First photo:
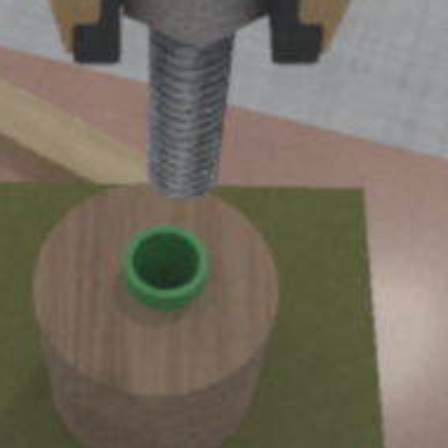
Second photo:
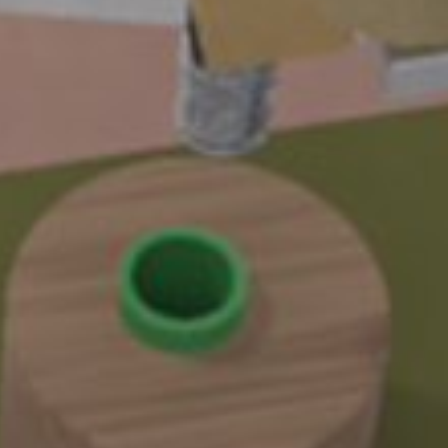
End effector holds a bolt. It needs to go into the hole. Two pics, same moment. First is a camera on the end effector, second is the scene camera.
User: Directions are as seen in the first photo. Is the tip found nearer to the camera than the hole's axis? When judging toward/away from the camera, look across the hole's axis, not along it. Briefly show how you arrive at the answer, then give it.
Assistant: The first photo: tip at (182, 172), hole at (166, 260)
The second photo: tip at (221, 120), hole at (182, 278)
Let g be the gap along the axis, d the offset away from the first photo's camera, and s the offset to the right in the first photo
s ≈ 1.9 mm
In the first photo it looks 14.1 mm out along the axis: 0.55 g + 0.83 d - 0.01 s = 14.1
In the second photo it looks 19.9 mm out along the axis: 0.58 g - 0.22 d + 0.78 s = 19.9
Solving: g = 30.5 mm, d = -3.2 mm
Final answer: yes
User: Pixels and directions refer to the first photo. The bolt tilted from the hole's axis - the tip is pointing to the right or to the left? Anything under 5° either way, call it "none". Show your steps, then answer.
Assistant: Tip at (182, 172)
30 mm back along its center line: (192, 22)
If it were straight, that would be at (193, 22)
The difference has a component of 0.5 px to the left
At about 7.53 px/mm, that's 0.5 / 7.53 = 0.1 mm
Its top leans asin(0.1 / 30) = 0° that way
Final answer: none
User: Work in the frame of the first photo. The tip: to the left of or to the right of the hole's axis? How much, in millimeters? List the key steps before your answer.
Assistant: Tip at (182, 172), hole at (166, 260)
Gap along the axis ≈ 30.4 mm
Pushed straight in, it lands at (174, 275)
Its miss has a component of 9.7 px to the right
Scale that way ≈ 5.08 px/mm
Offset = 9.7 / 5.08 = 1.9 mm
Final answer: 1.9 mm right
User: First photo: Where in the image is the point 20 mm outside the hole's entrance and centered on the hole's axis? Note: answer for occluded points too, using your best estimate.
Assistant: (169, 195)
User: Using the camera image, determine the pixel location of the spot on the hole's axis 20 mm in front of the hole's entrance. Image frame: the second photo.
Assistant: (192, 185)
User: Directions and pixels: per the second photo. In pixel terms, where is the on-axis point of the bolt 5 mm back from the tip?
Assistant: (224, 95)
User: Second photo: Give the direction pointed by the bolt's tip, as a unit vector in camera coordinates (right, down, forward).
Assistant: [-0.03, 0.59, 0.81]
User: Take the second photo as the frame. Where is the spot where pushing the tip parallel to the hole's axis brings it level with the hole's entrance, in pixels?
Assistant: (205, 263)
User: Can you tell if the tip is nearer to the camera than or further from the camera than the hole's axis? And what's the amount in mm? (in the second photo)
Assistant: 2.7 mm further
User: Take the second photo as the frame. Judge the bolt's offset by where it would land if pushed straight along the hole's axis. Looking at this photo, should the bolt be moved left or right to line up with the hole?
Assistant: It should be moved left.
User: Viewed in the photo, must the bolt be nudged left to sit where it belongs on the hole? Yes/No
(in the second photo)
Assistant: Yes
